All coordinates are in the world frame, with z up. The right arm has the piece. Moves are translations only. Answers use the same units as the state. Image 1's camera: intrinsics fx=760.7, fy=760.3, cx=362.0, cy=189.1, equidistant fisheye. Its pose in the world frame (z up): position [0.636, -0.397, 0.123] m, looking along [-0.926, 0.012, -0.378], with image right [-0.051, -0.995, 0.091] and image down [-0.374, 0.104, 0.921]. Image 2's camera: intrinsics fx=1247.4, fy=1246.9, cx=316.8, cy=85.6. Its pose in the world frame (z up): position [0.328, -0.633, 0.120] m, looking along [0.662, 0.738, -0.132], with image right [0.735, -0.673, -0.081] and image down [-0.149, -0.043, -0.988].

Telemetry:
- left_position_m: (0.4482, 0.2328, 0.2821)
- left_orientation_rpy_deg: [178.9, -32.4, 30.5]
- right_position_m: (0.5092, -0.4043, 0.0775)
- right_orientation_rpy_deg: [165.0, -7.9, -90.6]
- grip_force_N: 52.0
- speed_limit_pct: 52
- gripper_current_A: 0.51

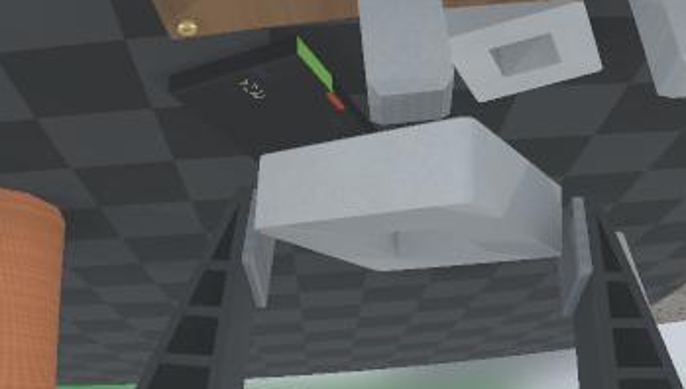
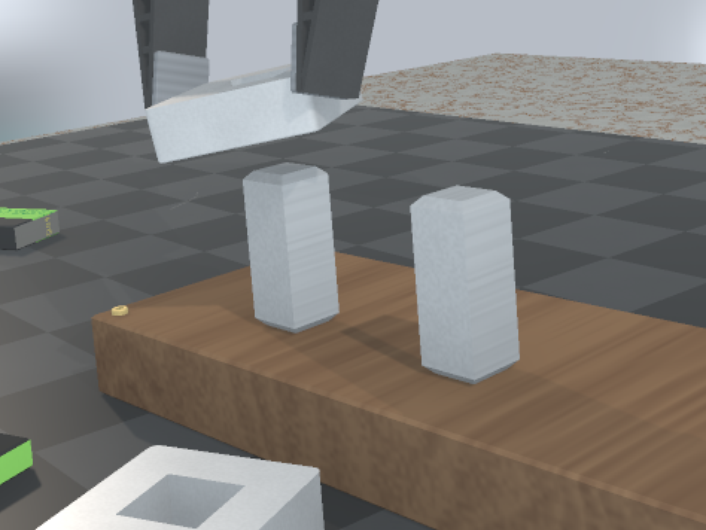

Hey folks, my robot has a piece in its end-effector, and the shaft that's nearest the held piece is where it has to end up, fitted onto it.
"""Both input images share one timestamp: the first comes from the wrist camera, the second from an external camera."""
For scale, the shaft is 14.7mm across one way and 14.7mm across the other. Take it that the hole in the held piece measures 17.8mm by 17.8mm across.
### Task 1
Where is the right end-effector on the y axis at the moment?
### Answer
-0.4043

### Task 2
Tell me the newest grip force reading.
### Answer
52.0 N
